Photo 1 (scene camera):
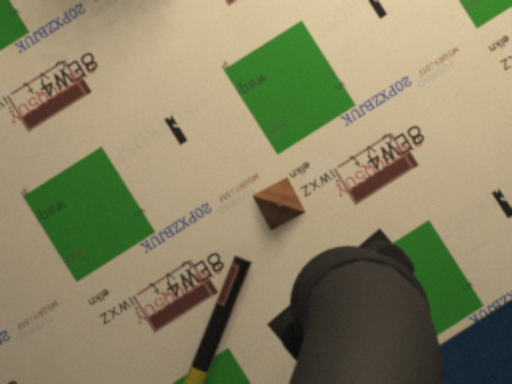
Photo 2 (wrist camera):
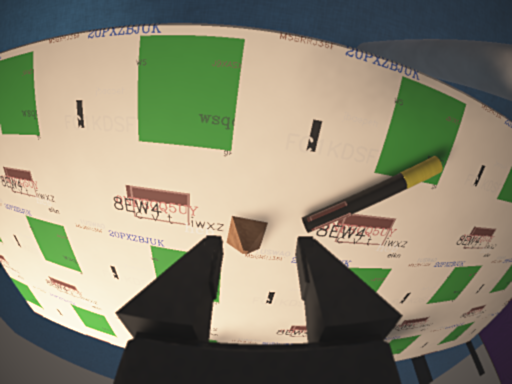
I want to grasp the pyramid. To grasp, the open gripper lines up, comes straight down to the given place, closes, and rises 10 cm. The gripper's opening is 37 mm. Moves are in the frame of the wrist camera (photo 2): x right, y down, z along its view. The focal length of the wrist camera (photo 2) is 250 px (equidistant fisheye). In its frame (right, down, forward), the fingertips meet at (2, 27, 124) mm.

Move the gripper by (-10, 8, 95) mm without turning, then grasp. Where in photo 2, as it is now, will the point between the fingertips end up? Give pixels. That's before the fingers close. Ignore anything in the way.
(246, 232)

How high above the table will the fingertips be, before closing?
15 mm

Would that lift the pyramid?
No.
